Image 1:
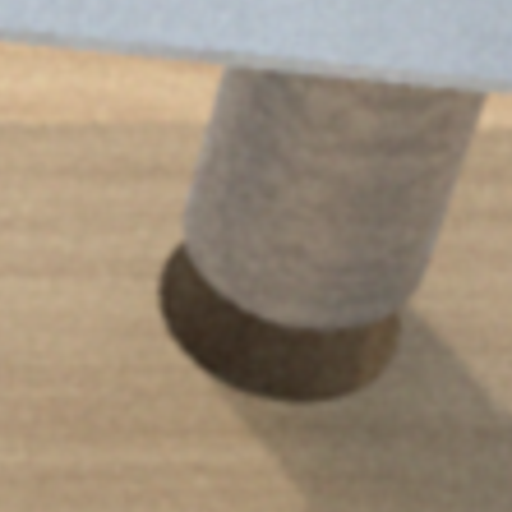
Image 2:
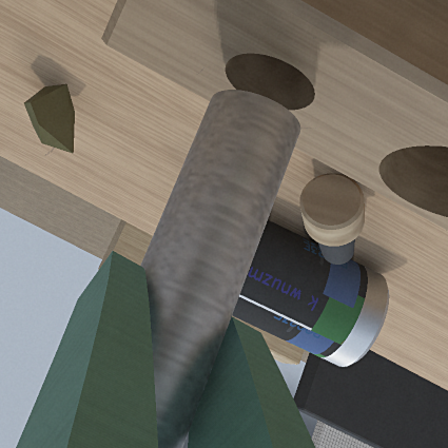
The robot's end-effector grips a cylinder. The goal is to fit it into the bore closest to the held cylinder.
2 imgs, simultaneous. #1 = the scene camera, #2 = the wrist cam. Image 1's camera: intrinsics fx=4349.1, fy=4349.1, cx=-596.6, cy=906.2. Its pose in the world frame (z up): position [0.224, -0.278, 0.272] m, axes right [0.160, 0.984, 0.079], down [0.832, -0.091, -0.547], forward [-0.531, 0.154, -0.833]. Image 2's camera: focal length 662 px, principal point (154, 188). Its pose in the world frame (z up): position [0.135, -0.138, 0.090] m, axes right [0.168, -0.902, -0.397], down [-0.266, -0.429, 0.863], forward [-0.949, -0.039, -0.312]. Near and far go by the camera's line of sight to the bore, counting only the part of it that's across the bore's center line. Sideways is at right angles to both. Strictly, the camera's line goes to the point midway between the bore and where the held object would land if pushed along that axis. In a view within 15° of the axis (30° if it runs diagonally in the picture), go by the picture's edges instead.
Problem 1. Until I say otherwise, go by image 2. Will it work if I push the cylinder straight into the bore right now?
Not yet. Tilt the cylinder's tail end 2.1 degrees to the near side, pivoting on its leading end. Then slide it straight in.

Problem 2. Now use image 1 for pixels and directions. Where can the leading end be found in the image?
(305, 237)

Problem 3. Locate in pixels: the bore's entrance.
(279, 308)

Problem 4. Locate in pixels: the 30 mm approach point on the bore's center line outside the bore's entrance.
(381, 33)

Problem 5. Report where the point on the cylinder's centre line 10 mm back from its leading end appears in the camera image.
(334, 143)

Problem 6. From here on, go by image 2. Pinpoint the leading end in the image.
(254, 116)

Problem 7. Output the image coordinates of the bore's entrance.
(269, 83)

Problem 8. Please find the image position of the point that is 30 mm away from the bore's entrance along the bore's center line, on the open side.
(214, 211)

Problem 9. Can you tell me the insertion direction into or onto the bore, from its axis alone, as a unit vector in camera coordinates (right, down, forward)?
[0.40, -0.86, 0.31]

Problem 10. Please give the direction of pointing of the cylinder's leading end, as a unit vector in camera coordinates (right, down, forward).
[0.38, -0.88, 0.28]

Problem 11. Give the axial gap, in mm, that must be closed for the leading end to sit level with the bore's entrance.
8.1 mm

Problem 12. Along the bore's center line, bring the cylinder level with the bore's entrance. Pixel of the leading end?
(268, 83)

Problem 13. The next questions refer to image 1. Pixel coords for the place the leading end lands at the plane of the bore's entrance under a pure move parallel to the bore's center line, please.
(279, 307)
